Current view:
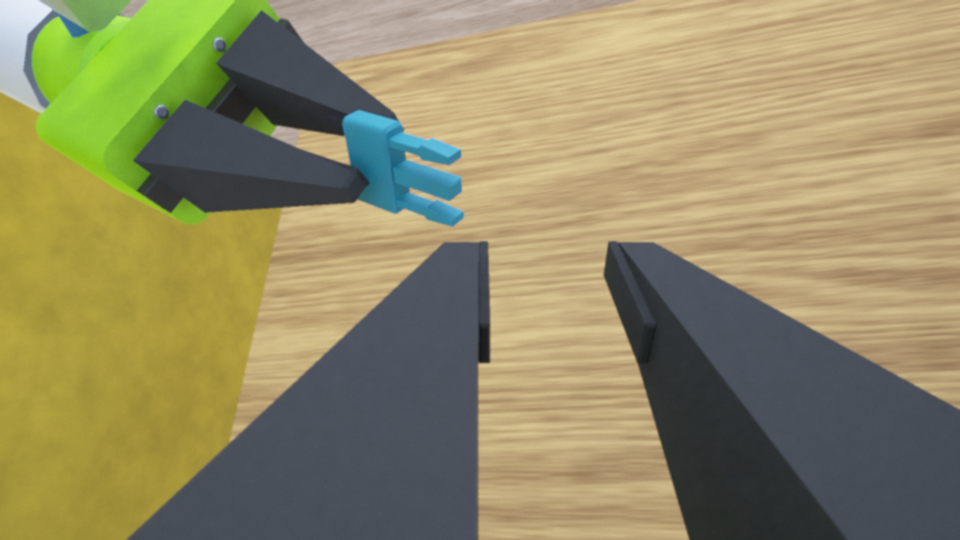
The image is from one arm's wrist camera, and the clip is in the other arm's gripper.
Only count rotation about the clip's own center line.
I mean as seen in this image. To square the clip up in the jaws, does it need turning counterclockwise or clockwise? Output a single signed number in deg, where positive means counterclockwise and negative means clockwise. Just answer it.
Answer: 28
